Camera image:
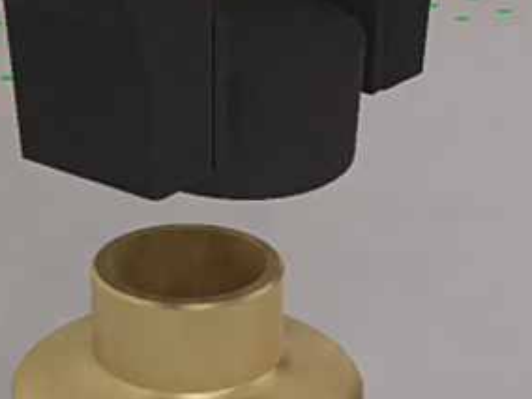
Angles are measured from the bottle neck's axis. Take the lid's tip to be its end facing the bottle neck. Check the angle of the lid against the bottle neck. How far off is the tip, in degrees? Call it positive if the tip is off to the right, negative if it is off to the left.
-2°
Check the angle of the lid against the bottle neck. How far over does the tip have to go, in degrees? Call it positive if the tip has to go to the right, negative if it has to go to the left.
+2°
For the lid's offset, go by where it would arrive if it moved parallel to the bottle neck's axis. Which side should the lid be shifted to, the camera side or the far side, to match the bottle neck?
The far side, 8 mm.
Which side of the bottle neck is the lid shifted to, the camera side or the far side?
The camera side, 8 mm.
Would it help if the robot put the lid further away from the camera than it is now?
Yes
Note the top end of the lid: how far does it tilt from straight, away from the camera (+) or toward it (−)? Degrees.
-4°
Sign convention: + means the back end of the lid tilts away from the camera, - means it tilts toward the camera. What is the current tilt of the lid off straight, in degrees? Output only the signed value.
-4
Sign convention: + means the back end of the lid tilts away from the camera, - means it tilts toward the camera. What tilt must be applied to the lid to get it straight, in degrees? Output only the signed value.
+4
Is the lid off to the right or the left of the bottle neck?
It's off to the right.
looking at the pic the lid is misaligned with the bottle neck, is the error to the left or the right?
to the right
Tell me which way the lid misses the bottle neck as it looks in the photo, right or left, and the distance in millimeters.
Right, 6 millimeters
